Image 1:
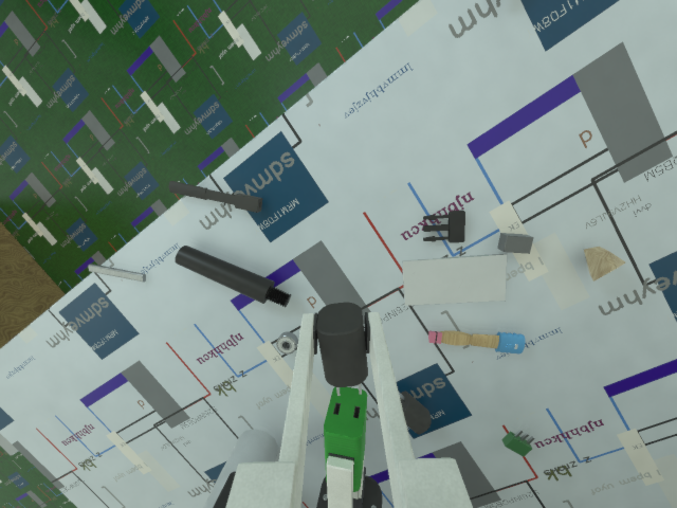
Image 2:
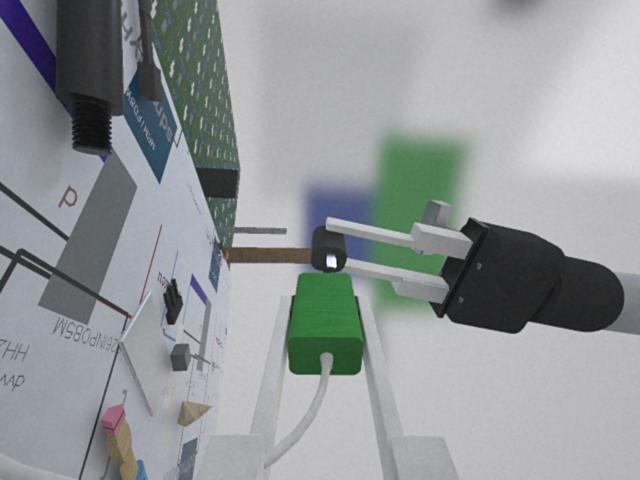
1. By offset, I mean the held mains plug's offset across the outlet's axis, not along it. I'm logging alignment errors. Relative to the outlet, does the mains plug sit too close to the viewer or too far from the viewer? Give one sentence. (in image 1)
It sits too close to the viewer.
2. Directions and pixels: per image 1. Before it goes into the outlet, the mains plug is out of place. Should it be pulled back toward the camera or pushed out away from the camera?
Pushed out
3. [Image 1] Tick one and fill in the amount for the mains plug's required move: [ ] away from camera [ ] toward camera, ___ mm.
Away from camera, 3.6 mm
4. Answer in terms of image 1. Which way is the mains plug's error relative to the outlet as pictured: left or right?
Right
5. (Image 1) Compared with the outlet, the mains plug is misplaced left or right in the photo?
Right
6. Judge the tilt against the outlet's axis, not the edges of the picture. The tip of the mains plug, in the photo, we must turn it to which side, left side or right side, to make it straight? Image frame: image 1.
left
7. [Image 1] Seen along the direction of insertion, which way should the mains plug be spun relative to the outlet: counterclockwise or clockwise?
It should be spun clockwise.
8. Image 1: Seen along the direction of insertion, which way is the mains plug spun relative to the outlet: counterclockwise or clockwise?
It's spun counterclockwise.
